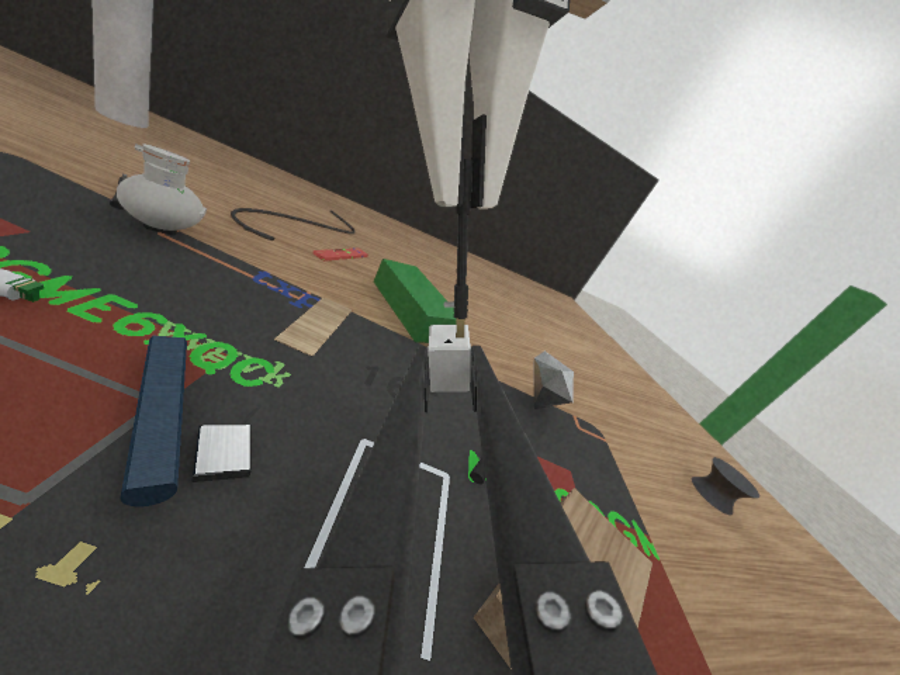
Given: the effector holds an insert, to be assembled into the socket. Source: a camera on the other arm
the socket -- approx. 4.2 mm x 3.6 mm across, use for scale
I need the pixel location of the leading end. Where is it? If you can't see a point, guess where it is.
(460, 337)
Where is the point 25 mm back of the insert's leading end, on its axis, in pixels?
(461, 277)
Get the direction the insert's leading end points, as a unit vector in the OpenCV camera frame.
[-0.02, 0.96, 0.27]
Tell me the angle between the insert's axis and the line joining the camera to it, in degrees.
74.6
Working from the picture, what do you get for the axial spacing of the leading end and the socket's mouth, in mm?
3
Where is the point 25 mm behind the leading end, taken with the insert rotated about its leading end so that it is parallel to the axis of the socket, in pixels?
(460, 281)
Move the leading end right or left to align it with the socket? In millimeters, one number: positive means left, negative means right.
5
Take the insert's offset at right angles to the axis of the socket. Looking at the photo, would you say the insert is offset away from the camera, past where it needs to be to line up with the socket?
No
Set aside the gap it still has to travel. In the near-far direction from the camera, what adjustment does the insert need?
Move it farther from the camera.
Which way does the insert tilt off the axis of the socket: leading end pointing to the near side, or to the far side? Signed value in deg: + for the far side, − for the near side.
-17.1
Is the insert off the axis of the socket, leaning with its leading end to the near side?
Yes
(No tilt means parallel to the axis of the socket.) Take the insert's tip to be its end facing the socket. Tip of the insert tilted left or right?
Left
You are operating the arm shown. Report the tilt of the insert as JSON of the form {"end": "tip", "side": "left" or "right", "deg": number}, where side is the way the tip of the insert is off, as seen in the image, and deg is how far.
{"end": "tip", "side": "left", "deg": 1.8}
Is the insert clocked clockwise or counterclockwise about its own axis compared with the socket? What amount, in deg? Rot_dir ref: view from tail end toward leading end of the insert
Hard to tell from this view: probably between 36.0 degrees clockwise and 34.0 degrees counterclockwise. A closer look or another angle would help.
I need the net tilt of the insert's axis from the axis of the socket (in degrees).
17.2
